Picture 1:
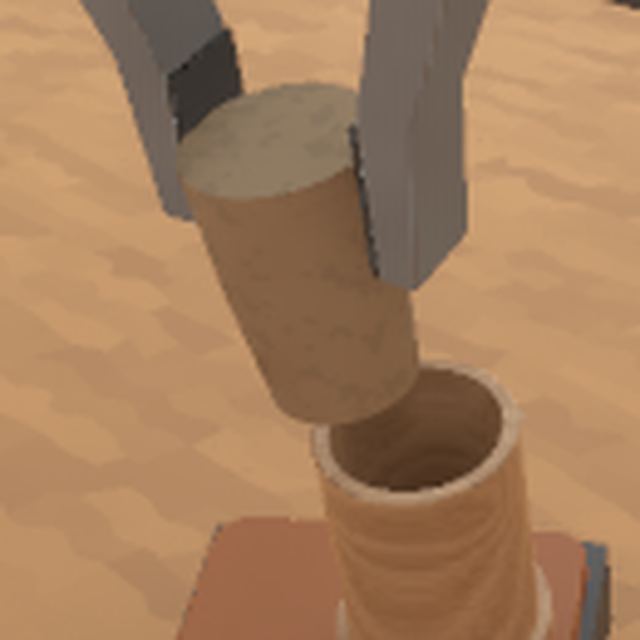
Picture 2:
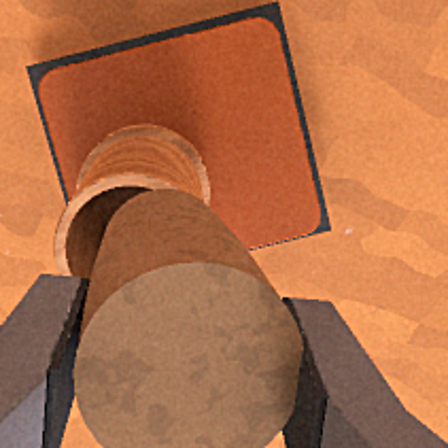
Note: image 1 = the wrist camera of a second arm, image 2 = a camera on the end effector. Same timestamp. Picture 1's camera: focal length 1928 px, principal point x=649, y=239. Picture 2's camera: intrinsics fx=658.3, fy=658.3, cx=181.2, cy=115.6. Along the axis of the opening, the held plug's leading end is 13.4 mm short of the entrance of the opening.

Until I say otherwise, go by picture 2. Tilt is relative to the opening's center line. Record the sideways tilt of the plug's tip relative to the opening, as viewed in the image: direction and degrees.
Left, 6°
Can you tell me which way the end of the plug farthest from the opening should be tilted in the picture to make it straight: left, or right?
Left
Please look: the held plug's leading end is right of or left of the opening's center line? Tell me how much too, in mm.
5.9 mm right
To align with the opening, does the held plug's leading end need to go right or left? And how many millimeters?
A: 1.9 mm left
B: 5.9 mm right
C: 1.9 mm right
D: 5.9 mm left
D
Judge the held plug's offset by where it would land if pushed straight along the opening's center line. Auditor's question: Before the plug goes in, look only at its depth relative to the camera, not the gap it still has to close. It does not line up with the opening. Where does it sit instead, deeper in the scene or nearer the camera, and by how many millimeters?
Nearer the camera, 6.2 mm
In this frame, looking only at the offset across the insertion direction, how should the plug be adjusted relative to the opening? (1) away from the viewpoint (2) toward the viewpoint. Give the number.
1
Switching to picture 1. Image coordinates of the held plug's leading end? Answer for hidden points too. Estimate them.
x=345, y=374
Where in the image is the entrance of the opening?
x=415, y=427
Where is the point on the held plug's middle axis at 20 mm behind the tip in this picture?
x=313, y=261
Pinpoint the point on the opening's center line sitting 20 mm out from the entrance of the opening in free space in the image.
x=399, y=325
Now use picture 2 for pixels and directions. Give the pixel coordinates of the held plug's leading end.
x=163, y=247
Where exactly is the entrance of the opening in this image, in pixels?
x=131, y=249
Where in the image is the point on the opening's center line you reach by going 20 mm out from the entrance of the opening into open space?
x=121, y=292
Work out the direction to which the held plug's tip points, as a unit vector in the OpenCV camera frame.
[-0.10, -0.16, 0.98]
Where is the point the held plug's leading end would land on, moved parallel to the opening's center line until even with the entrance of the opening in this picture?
x=165, y=223
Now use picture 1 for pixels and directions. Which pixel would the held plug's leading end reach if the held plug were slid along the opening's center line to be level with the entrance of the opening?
x=358, y=441
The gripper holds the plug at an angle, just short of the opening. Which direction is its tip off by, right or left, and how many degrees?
Right, 5 degrees
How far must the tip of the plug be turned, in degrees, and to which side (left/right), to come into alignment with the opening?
5 degrees, left
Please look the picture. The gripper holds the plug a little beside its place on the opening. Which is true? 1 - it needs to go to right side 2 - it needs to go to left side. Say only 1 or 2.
1
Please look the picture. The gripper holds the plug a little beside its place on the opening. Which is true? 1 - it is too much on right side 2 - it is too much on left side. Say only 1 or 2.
2
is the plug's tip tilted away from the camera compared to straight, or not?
no
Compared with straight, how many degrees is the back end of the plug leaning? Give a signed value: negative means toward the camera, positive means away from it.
+4°
